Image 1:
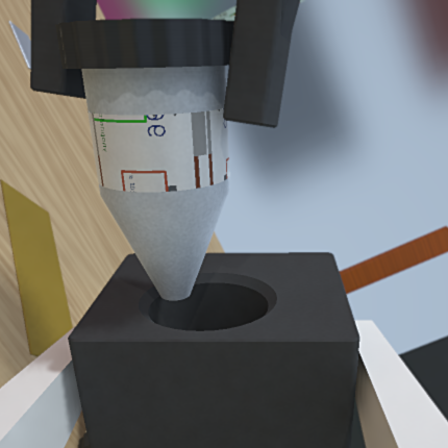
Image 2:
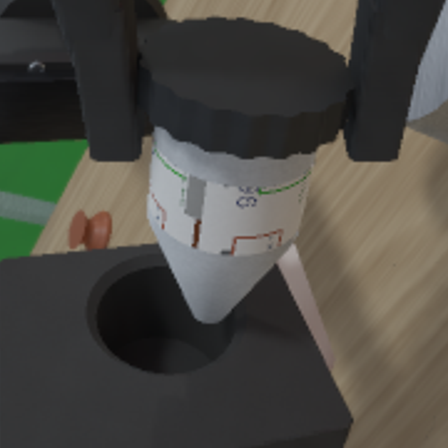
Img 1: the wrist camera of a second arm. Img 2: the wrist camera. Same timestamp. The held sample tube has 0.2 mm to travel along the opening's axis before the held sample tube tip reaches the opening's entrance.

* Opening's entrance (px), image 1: (208, 298)
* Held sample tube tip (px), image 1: (175, 294)
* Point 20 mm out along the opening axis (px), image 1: (203, 214)
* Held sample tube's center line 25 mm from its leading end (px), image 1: (166, 188)
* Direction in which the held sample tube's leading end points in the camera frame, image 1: [0.02, 0.90, 0.44]
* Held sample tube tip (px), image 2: (208, 310)
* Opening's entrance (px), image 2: (167, 308)
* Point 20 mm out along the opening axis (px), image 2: (176, 231)
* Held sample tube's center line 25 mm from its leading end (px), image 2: (223, 212)
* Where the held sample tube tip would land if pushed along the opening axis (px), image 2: (208, 310)
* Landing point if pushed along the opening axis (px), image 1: (175, 295)

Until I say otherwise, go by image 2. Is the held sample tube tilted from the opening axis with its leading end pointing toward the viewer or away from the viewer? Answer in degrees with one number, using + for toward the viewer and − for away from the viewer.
0

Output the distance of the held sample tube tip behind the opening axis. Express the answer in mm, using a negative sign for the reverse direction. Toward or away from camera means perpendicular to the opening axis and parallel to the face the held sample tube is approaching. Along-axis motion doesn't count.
1

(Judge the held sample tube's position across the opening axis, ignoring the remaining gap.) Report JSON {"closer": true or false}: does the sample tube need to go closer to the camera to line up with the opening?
{"closer": true}
